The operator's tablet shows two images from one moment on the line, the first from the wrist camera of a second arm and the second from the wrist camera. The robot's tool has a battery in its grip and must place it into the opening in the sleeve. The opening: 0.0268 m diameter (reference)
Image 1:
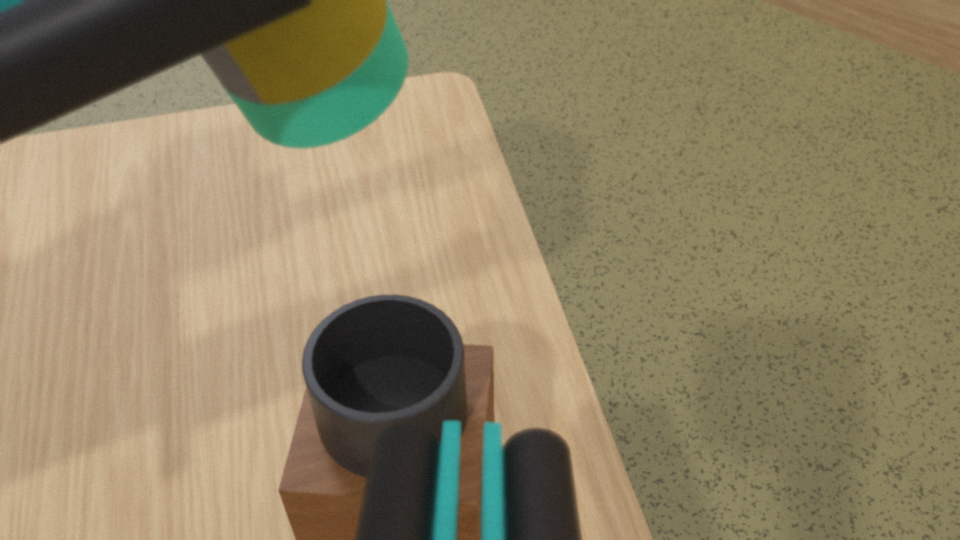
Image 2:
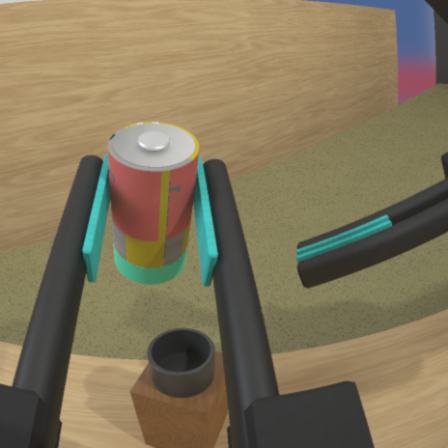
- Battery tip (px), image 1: (325, 80)
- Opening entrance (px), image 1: (382, 353)
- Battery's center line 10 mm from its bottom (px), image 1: (298, 31)
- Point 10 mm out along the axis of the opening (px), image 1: (377, 319)
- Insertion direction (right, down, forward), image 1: [0.02, 0.68, 0.73]
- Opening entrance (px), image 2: (180, 350)
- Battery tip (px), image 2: (150, 257)
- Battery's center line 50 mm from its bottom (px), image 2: (153, 142)
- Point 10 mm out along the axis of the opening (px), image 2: (179, 336)
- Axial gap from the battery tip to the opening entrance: 56 mm
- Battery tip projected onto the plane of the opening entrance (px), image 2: (162, 352)
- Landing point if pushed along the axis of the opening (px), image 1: (367, 323)
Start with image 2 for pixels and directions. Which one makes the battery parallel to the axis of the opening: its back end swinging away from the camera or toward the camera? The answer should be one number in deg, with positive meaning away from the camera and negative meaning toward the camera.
+16
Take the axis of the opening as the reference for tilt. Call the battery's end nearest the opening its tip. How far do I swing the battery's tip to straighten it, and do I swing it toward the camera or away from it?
16°, toward the camera
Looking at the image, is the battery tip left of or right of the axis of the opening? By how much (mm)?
Left, 8 mm
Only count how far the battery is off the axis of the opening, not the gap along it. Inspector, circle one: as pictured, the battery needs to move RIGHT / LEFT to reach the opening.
Right
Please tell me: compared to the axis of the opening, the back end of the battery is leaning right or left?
Right
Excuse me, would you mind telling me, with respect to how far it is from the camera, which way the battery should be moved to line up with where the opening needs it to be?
Farther from the camera
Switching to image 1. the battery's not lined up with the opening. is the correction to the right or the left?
to the right
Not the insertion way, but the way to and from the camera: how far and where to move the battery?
8 mm closer to the camera
